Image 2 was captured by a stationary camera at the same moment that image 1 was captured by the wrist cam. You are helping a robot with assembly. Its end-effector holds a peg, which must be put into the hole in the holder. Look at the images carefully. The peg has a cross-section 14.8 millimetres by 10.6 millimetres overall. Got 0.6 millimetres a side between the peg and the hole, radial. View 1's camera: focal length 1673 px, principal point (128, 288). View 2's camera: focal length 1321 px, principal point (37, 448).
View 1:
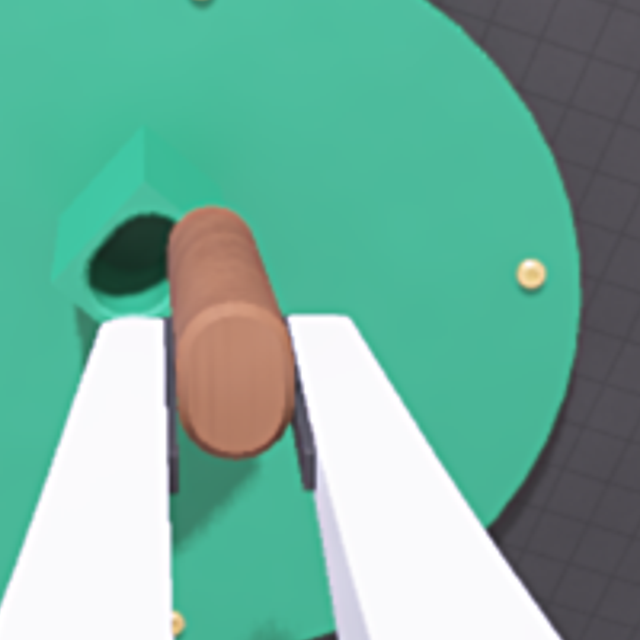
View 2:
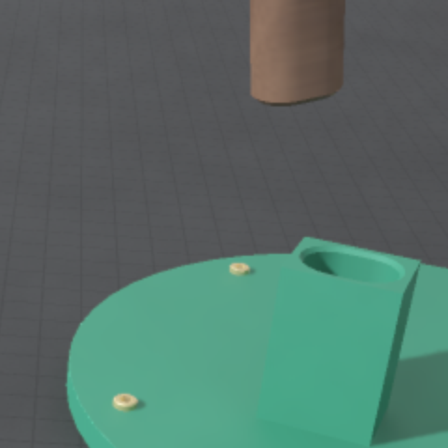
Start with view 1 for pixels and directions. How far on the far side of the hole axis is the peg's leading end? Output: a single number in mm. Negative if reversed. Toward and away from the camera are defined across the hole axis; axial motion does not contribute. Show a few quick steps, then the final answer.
View 1: tip at (211, 264), hole at (139, 268)
View 2: tip at (296, 94), hole at (351, 263)
Let g be the gap along the axis, d the offset away from view 1's camera, and s the offset to the right in view 1
s ≈ 9.4 mm
In view 1 it looks -0.4 mm out along the axis: 0.36 g + 0.93 d - 0.05 s = -0.4
In view 2 it looks 24.9 mm out along the axis: 0.93 g + 0.21 d + 0.29 s = 24.9
Solving: g = 26.1 mm, d = -10.0 mm
Final answer: -10.0
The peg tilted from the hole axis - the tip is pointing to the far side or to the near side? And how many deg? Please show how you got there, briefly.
If it were straight, the peg would be seen about 21° from end-on
It's seen about 11° from end-on
Its tail end leans 21 - 11 = 10° to the near side, so its tip points to the far side
Final answer: far side, 10°
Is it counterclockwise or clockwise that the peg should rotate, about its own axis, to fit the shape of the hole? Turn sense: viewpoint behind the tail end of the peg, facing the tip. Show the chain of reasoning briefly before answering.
Across its tip, its midline runs from (176, 265) to (246, 264)
Matched to the hole, that would run from (185, 242) to (237, 287)
So it's rolled about 42° counterclockwise
Final answer: clockwise
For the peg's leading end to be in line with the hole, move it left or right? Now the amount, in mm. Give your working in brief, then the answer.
Tip at (211, 264), hole at (139, 268)
Gap along the axis ≈ 26.0 mm
Pushed straight in, it lands at (204, 197)
Its miss has a component of 67.8 px right
Scale that way ≈ 7.24 px/mm
Offset = 67.8 / 7.24 = 9.4 mm
Final answer: left, 9.4 mm
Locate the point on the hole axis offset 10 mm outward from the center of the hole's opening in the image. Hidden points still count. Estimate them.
(139, 294)
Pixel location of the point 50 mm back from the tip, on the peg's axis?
(232, 368)
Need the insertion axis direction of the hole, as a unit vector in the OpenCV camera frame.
[0.01, -0.37, 0.93]
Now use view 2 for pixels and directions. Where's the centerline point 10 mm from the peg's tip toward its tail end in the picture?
(297, 31)
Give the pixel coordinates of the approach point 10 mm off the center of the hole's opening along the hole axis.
(363, 206)
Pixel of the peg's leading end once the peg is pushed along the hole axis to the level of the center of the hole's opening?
(272, 247)
